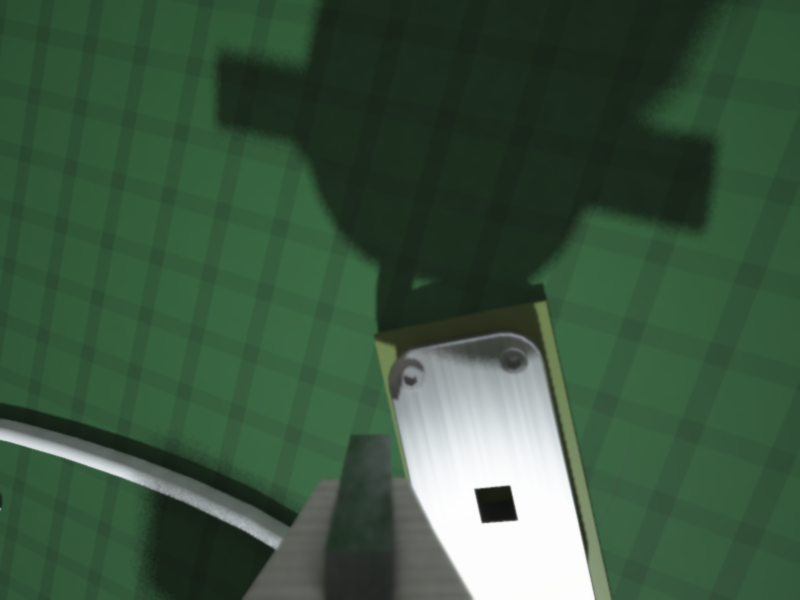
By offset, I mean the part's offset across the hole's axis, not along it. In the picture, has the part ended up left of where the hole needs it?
Yes
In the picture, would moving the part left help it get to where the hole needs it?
No
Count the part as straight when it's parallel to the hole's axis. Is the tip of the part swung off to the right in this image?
No.
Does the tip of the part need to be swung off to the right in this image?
Yes.
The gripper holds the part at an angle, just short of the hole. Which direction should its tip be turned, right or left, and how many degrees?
Right, 14 degrees
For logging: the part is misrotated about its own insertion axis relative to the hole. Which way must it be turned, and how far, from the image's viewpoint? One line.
counterclockwise 13 degrees
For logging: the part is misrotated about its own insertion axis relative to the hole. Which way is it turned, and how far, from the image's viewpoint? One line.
clockwise 13 degrees
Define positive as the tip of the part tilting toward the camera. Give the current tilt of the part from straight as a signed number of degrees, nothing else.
-4
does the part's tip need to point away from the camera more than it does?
no
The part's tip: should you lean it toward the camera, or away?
toward
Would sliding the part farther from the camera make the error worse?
No
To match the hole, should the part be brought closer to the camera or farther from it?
Farther
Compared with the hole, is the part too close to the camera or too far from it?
Too close
